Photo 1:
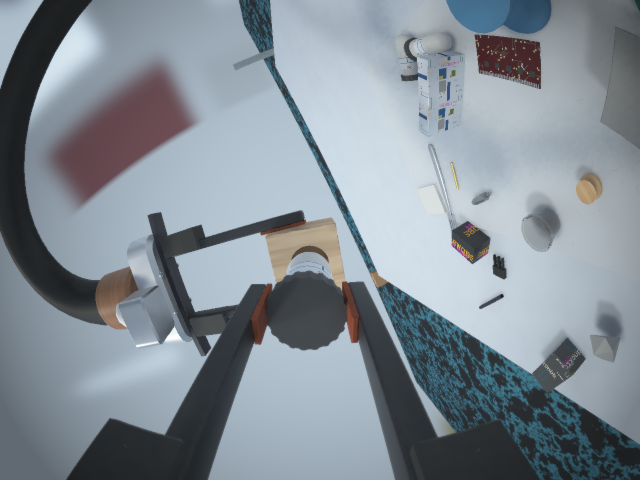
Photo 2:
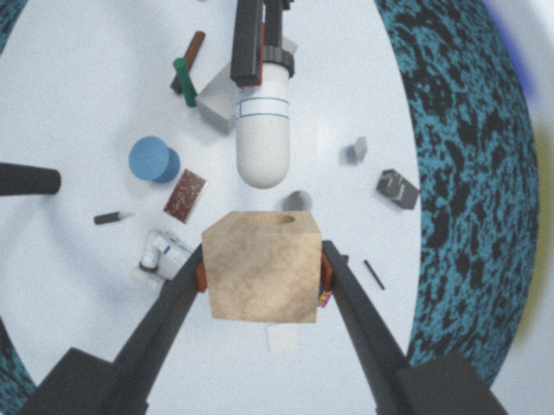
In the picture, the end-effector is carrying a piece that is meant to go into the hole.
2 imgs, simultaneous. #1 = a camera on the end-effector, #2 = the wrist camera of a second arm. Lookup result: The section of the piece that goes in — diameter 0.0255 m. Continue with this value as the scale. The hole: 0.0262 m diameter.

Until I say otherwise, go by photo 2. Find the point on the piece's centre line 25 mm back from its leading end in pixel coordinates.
(262, 136)
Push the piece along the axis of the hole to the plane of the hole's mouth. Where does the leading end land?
(264, 218)
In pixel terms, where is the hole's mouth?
(268, 219)
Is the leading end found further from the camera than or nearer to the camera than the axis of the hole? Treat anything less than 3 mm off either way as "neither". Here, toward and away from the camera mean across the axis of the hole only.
neither
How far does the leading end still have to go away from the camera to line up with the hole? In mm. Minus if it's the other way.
-1
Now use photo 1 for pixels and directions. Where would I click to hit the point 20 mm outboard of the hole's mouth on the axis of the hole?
(309, 273)
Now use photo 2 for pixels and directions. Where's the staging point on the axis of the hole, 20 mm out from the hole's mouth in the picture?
(267, 177)
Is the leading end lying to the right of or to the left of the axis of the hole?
Left
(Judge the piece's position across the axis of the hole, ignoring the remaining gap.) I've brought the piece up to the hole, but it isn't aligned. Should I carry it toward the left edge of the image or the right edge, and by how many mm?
The right edge, 2 mm
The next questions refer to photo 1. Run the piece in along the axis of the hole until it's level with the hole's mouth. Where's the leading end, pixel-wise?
(309, 261)
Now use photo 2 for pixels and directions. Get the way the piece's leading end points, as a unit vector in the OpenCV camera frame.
[0.01, 0.99, 0.17]
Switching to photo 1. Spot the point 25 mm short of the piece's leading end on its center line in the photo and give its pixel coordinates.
(308, 281)
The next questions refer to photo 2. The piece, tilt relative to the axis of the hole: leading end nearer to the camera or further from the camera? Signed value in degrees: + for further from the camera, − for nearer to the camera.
0
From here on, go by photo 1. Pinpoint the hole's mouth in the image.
(309, 264)
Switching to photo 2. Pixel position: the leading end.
(263, 188)
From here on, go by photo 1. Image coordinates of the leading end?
(309, 267)
